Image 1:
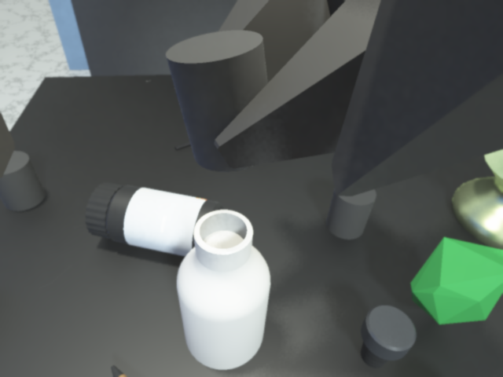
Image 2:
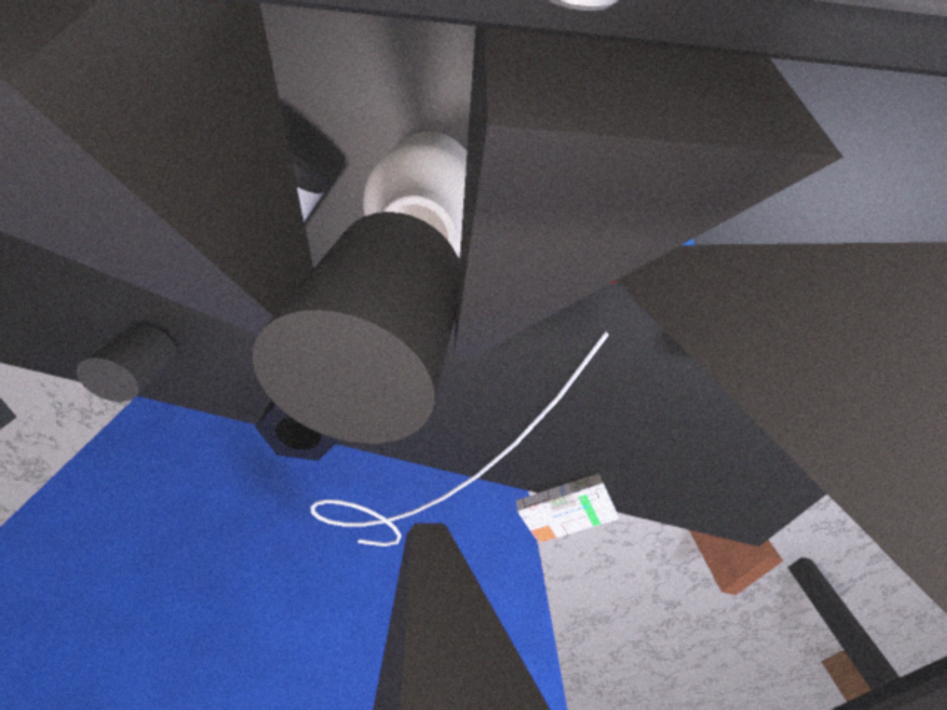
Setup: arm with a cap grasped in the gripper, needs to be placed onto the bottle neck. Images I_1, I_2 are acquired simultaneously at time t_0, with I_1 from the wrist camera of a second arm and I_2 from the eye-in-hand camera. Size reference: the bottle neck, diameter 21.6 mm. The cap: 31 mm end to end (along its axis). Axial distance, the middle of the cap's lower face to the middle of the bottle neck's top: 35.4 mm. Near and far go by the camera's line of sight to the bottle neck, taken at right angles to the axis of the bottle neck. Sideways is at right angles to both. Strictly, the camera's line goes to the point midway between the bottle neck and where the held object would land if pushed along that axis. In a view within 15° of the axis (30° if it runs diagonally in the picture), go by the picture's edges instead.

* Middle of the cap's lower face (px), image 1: [234, 148]
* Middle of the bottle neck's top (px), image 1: [223, 230]
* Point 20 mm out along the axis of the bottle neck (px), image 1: [222, 189]
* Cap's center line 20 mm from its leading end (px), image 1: [222, 86]
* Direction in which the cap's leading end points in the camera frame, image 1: [0.13, 0.78, 0.61]
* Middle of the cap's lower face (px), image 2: [399, 274]
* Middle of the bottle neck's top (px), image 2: [415, 238]
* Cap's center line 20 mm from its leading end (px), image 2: [368, 337]
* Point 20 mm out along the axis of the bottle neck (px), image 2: [408, 264]
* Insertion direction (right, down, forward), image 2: [-0.03, -0.54, 0.84]
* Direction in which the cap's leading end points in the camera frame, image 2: [0.11, -0.64, 0.76]
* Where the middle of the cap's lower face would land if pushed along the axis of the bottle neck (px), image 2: [415, 223]
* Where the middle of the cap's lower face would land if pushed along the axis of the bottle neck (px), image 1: [233, 226]
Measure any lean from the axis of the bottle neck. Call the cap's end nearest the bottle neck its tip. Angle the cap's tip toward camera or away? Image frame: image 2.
away
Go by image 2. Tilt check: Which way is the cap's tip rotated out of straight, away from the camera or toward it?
The tip is rotated 9.6° toward the camera.
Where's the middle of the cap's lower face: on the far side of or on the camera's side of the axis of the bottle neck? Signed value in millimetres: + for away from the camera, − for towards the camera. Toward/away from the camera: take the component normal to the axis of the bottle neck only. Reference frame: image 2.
-3.8
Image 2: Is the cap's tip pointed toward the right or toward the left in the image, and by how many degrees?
Toward the right, 5.0°
